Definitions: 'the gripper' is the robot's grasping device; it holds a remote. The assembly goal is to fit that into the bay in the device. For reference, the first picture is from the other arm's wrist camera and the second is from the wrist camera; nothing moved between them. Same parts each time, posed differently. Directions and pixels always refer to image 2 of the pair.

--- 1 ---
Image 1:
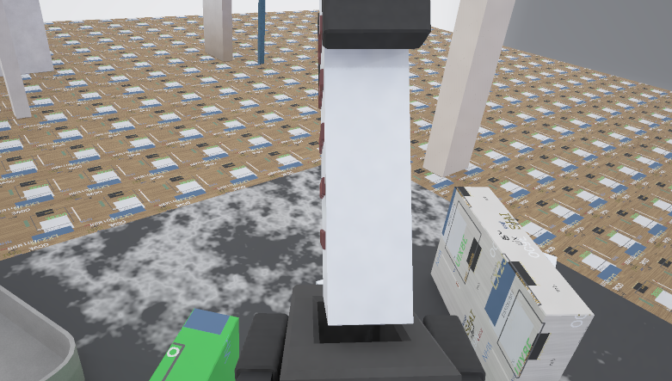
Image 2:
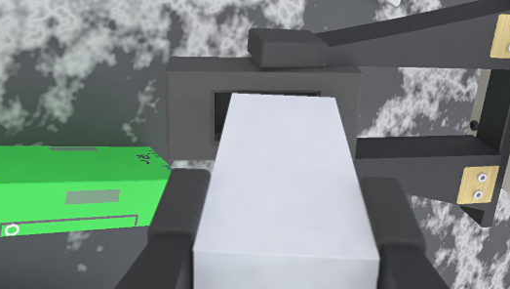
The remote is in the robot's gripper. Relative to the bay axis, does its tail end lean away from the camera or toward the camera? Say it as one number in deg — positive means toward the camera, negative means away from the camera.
1.6

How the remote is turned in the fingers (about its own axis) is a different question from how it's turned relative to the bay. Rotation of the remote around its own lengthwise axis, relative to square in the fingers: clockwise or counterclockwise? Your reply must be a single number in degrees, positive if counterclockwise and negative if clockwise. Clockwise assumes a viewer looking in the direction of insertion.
0.0

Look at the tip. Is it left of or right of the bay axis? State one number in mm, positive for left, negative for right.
-6

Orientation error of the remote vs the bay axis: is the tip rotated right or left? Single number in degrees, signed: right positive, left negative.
5.3
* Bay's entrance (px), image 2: (265, 118)
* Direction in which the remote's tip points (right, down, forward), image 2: [0.04, -0.28, 0.96]
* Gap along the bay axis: 3 mm

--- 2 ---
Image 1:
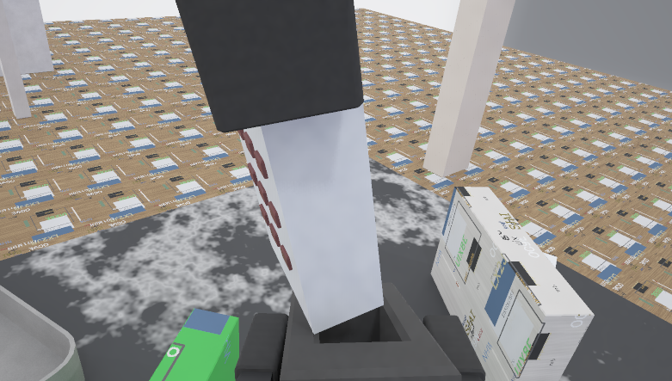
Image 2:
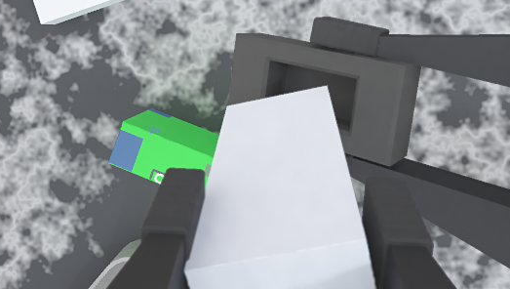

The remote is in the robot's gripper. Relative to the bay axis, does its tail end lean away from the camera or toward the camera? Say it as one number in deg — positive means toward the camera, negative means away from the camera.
26.9

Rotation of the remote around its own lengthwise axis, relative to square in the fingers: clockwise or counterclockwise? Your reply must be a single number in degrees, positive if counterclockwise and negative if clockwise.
14.9

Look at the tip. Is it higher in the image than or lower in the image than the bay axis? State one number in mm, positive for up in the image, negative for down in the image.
-6

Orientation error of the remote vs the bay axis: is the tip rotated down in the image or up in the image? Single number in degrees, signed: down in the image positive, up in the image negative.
-21.5
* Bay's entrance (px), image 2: (305, 94)
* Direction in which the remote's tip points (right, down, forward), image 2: [0.04, -0.28, 0.96]
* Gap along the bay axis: 11 mm

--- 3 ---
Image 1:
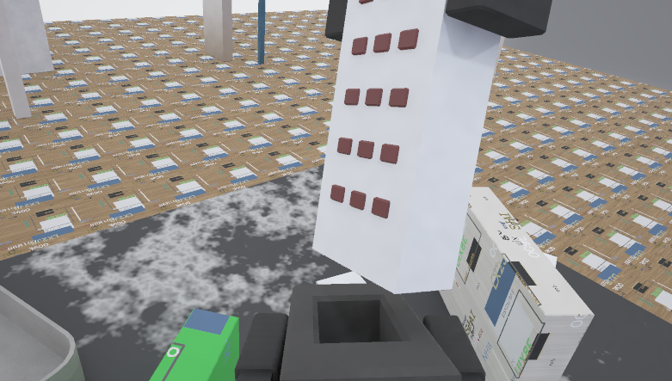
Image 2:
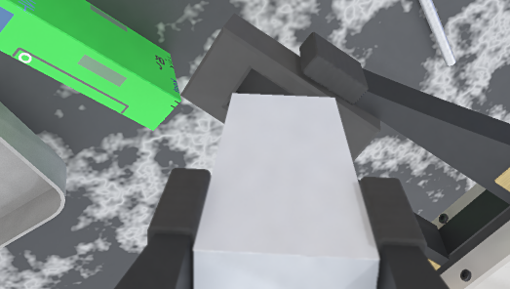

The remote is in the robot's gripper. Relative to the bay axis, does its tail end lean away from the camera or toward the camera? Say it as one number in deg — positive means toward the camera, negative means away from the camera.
7.3

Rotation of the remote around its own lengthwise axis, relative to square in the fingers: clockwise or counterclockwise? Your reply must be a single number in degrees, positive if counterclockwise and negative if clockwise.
0.0

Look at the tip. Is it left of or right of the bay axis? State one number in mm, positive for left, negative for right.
-2

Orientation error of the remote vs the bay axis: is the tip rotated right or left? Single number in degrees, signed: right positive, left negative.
-7.1
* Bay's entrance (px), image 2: (278, 114)
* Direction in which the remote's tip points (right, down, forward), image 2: [0.04, -0.28, 0.96]
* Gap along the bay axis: 12 mm

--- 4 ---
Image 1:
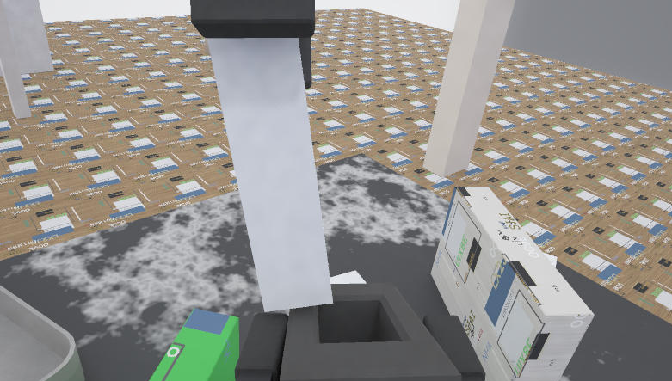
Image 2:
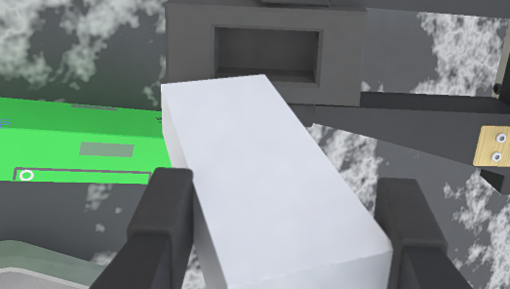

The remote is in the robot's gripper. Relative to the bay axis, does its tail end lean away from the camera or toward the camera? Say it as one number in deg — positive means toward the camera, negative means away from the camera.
-2.8

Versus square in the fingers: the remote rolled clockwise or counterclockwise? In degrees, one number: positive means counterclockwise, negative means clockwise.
-1.2

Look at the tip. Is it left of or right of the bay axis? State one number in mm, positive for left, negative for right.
13

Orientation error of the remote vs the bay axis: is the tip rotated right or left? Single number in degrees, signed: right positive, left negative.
-21.2
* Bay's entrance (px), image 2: (265, 56)
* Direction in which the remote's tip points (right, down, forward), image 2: [-0.31, -0.38, 0.87]
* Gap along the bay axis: 8 mm

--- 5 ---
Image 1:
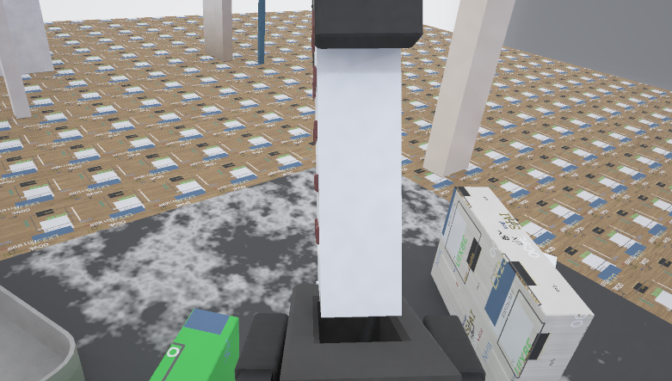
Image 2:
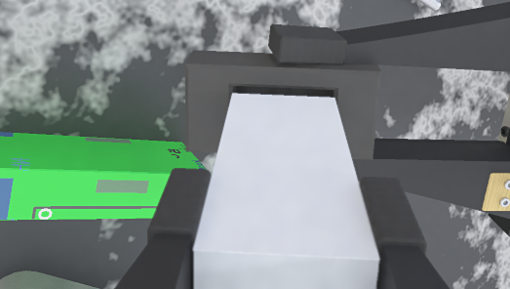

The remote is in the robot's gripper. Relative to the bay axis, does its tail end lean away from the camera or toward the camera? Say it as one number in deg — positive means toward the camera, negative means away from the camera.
0.0

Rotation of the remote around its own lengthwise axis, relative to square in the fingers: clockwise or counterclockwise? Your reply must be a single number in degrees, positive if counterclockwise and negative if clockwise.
0.0

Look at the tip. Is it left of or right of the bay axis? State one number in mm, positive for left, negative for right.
0

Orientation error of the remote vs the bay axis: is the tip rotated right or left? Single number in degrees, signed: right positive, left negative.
0.0
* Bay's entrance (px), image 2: (282, 113)
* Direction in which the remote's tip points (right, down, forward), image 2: [0.04, -0.28, 0.96]
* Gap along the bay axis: 5 mm

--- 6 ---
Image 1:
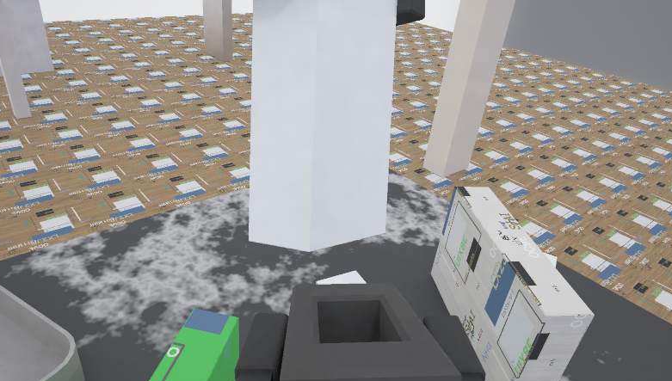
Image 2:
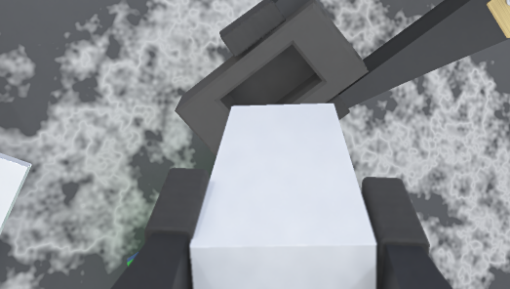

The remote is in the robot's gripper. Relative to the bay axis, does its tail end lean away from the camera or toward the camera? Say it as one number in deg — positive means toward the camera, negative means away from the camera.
3.5

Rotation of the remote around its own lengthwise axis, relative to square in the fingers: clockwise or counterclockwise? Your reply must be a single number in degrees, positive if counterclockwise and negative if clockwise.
4.4

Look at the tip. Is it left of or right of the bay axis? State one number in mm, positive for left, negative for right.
-5

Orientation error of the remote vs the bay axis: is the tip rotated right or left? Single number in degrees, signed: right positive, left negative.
0.3
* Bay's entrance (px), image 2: (270, 91)
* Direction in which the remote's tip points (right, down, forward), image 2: [0.04, -0.22, 0.97]
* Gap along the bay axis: 20 mm
